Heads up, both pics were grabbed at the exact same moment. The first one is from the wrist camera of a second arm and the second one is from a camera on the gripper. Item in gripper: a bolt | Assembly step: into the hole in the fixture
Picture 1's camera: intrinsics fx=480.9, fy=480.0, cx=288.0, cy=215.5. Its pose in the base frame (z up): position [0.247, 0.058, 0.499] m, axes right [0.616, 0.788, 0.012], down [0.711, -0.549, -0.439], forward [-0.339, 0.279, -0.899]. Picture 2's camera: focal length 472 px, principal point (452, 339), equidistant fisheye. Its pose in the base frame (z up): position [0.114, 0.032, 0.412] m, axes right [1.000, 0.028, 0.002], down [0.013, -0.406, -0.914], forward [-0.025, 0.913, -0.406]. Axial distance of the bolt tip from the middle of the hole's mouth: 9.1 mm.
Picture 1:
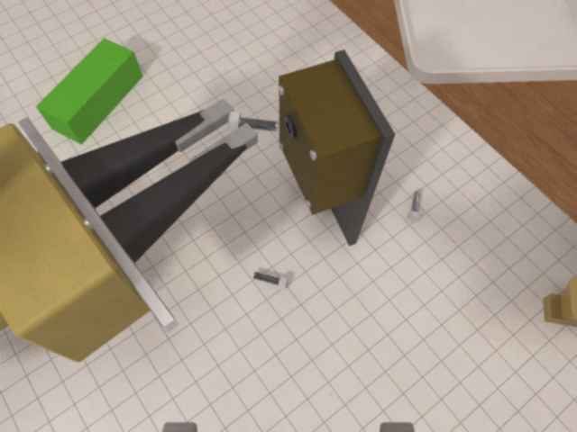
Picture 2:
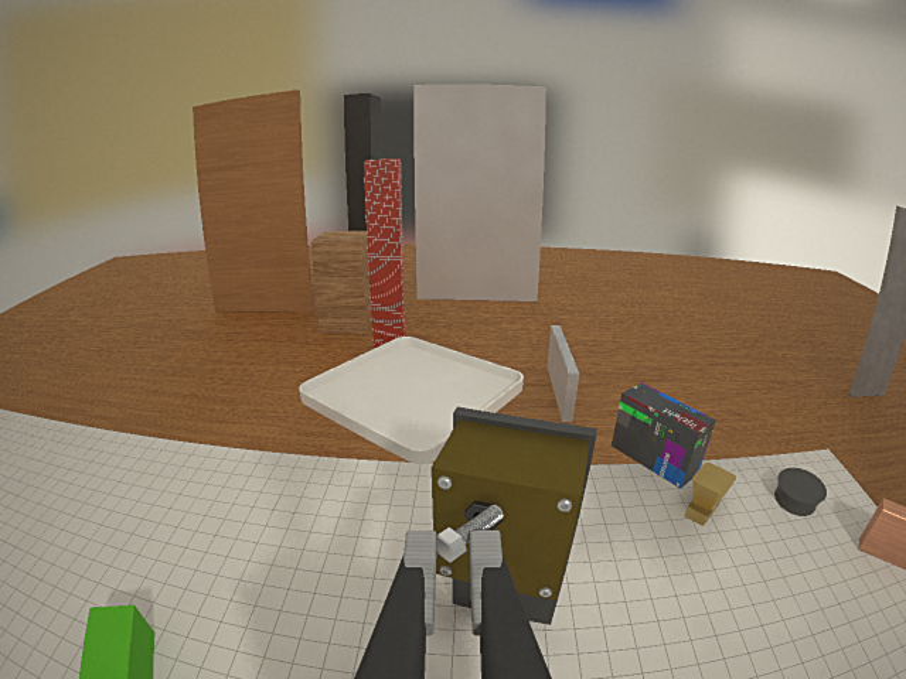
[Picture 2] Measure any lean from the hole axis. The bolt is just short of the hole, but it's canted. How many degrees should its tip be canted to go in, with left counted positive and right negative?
+28°
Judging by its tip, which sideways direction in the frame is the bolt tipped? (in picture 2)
Right
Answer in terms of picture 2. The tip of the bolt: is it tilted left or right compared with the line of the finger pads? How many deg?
right, 47°
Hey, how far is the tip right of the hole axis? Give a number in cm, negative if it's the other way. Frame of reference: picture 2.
0.4
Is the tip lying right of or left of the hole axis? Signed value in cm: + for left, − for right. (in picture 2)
-0.4
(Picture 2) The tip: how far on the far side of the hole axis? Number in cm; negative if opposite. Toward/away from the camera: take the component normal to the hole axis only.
-1.6
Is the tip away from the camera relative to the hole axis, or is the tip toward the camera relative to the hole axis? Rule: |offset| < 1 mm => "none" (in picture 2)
toward
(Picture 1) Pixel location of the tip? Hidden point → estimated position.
(277, 126)
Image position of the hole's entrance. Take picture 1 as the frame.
(288, 127)
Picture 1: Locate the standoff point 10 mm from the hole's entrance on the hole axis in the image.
(271, 133)
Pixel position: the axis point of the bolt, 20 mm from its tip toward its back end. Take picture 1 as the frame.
(239, 122)
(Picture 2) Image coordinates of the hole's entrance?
(482, 518)
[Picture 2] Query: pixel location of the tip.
(497, 511)
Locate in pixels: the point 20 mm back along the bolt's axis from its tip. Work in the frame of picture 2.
(454, 541)
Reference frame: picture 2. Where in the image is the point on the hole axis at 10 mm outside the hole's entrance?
(475, 537)
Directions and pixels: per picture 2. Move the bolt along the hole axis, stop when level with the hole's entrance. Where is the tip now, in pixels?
(503, 494)
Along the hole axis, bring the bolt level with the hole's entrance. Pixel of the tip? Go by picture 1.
(293, 121)
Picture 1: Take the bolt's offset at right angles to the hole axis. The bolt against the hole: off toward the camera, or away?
toward the camera
